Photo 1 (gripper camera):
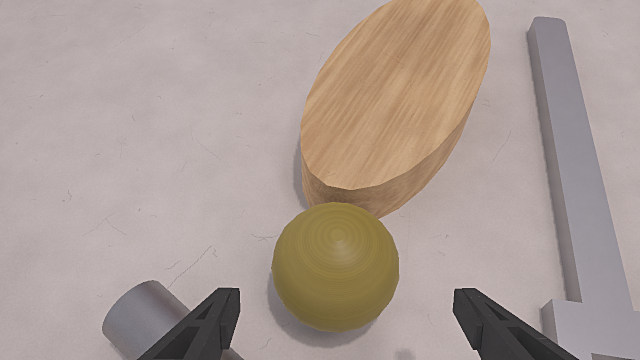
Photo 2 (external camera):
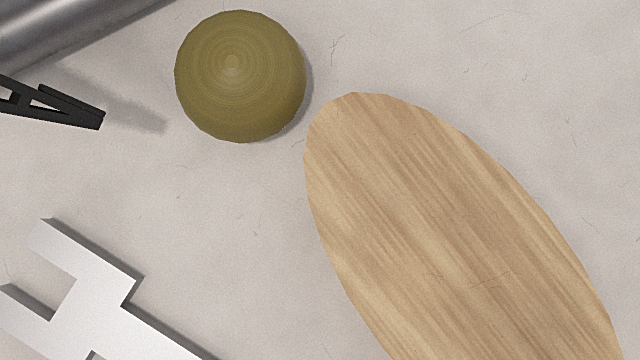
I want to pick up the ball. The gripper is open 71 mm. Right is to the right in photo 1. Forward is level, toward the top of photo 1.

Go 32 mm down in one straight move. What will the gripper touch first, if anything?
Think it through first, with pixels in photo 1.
Path of the gripper's tip: (346, 299) to (342, 330)
Height above the table: 71 mm to 38 mm
Nothing is in the way.
Answer: Nothing
